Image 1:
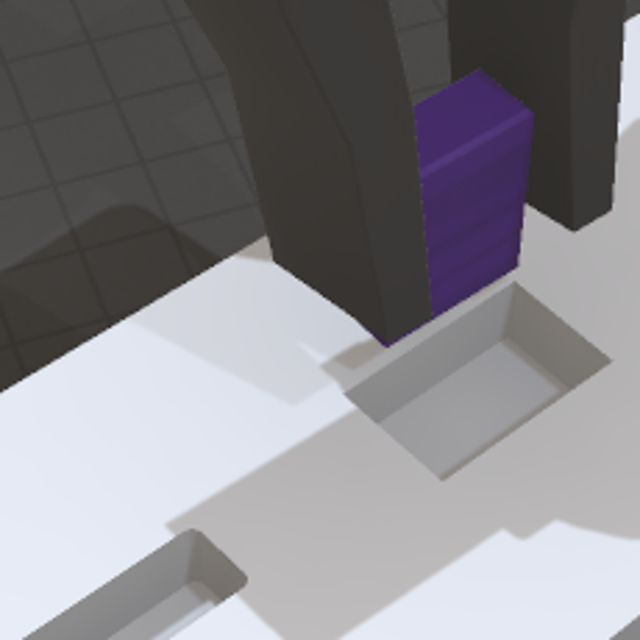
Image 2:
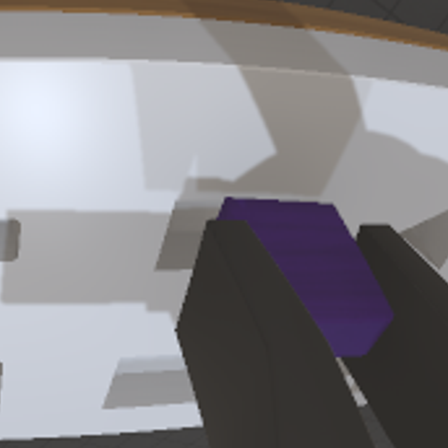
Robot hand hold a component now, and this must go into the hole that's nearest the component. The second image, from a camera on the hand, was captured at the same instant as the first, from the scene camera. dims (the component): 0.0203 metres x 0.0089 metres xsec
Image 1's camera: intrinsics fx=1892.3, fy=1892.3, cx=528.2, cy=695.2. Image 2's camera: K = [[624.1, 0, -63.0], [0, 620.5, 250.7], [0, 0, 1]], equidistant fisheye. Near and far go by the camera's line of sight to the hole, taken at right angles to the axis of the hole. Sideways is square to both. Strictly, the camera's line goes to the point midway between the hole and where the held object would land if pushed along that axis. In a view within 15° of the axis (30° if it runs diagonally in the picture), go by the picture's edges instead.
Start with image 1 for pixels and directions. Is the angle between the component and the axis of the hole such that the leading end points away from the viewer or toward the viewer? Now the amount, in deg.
Away, 0.7 deg

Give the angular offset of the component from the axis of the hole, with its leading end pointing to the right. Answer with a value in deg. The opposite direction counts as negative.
1.3

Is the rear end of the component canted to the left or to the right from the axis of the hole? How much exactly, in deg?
Left, 1.3 deg

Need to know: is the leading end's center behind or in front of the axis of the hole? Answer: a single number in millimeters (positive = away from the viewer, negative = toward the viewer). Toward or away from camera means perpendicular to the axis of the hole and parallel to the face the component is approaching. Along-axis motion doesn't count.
7.1

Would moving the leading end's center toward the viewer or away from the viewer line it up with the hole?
Toward

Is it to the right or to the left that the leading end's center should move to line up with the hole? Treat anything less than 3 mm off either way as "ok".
Right

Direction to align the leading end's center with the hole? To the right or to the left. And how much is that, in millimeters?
Right, 7.1 mm

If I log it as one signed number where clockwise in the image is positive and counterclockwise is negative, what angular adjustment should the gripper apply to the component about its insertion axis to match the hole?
-2.4°

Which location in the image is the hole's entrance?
[480, 377]

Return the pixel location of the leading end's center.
[428, 288]

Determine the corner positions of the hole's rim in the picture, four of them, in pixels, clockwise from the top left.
[342, 394], [514, 281], [613, 361], [442, 481]

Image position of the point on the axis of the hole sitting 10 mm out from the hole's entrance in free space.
[487, 318]

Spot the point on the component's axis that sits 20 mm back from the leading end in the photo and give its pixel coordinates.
[434, 157]

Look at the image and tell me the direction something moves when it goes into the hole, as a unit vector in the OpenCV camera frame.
[-0.11, 0.53, 0.84]

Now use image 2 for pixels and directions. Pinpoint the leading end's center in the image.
[270, 218]

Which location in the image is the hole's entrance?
[237, 236]

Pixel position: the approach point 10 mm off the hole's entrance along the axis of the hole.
[256, 278]

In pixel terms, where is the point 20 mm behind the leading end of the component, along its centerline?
[316, 316]

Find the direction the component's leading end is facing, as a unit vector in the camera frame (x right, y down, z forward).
[0.02, -0.71, 0.70]

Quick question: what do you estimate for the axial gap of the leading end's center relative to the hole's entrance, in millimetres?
6.3 mm

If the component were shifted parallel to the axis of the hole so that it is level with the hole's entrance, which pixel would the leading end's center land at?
[257, 192]

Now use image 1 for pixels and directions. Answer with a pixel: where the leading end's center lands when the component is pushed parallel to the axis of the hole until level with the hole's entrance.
[424, 325]

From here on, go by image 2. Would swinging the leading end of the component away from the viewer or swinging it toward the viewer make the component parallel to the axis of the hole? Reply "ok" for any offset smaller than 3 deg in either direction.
ok
